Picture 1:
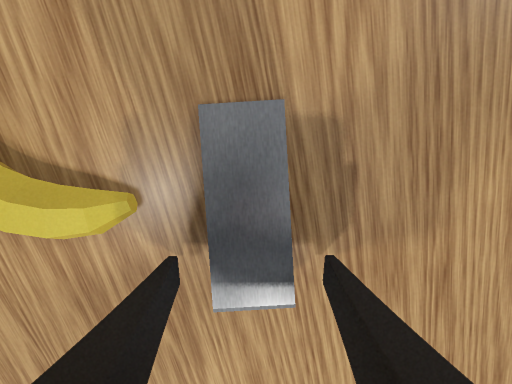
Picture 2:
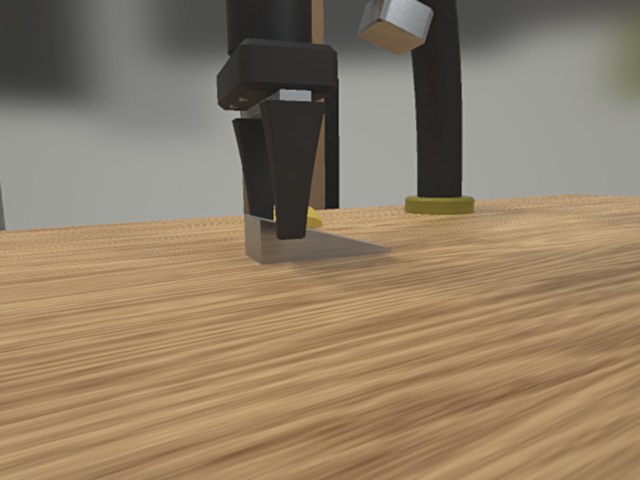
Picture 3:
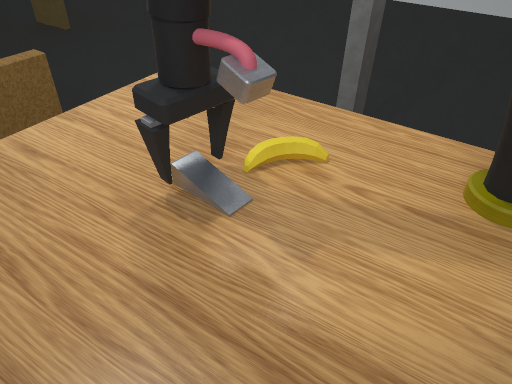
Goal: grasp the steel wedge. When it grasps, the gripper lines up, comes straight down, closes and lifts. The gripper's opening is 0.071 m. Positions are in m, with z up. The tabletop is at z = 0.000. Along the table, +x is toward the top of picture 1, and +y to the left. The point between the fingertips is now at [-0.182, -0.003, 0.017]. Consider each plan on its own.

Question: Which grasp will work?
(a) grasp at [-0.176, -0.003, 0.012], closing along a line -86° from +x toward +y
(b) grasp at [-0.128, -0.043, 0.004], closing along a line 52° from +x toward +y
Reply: (a)

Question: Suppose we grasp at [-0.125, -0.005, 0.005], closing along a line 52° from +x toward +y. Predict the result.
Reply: It slips out of the fingers as they lift.

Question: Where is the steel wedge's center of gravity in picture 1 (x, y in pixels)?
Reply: [249, 227]

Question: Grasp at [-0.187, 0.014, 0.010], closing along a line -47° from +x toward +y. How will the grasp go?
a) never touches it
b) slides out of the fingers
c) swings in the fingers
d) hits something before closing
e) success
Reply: d

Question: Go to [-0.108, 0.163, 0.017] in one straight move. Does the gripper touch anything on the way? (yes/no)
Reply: yes

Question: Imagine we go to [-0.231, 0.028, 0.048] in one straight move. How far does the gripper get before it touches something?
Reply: All the way

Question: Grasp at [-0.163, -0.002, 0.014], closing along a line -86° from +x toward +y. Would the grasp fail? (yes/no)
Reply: no

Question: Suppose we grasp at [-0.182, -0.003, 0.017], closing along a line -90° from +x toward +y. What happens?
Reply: It's held firmly, and lifts cleanly.

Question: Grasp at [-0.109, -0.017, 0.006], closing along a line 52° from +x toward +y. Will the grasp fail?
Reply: Yes

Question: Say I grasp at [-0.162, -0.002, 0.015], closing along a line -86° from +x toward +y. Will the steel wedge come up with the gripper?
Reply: Yes
